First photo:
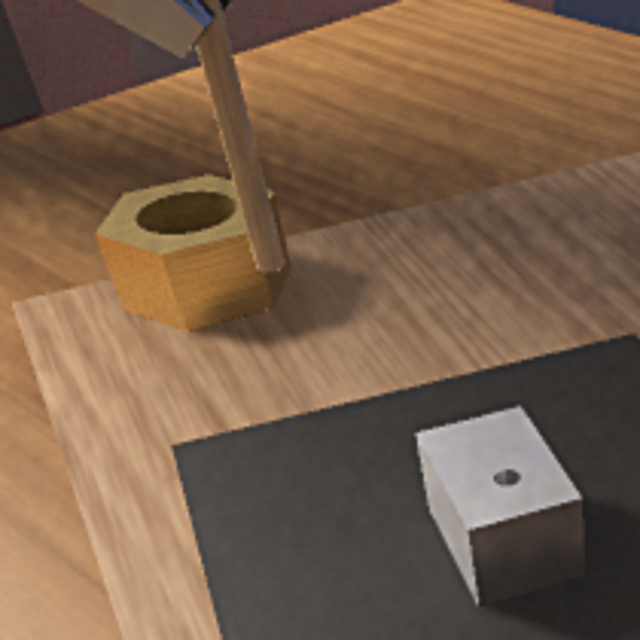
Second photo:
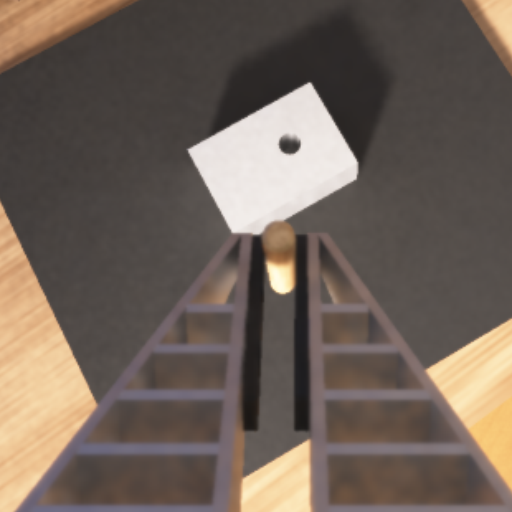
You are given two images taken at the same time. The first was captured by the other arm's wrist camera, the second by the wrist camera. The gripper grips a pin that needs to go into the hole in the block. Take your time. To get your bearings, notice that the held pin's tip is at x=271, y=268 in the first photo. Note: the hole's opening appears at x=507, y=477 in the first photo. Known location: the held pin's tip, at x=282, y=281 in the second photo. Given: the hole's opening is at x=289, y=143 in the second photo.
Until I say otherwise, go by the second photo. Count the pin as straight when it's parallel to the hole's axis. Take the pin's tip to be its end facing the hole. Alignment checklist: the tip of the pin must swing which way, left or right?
right
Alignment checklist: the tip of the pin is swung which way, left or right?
left
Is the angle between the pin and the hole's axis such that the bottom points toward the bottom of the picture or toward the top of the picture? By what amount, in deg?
1° down
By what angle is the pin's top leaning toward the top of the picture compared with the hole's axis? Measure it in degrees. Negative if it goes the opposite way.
+1
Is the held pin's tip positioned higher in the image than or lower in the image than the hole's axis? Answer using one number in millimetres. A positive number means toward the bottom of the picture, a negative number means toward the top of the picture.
+32.9
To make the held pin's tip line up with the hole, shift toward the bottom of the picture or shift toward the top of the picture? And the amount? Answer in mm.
32.9 mm up
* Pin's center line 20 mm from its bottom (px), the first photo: x=236, y=134
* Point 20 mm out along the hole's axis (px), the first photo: x=496, y=379
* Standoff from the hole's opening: 38.2 mm
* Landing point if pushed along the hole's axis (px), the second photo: x=292, y=299
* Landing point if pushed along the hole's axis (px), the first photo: x=324, y=471
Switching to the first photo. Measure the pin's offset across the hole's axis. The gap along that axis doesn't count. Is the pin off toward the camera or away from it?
away
